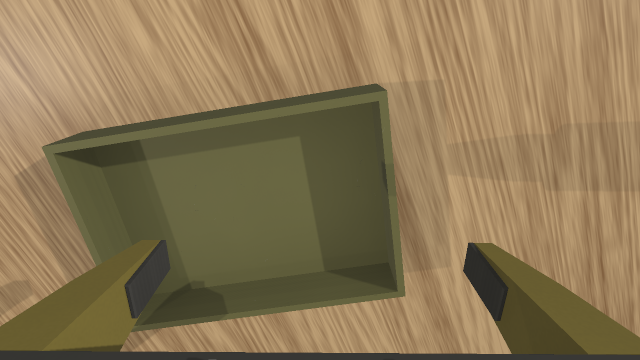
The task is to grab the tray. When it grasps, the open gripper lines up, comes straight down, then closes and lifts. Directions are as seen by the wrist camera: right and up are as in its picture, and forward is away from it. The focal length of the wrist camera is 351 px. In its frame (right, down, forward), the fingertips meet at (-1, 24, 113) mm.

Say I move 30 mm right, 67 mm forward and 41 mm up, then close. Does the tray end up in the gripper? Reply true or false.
true
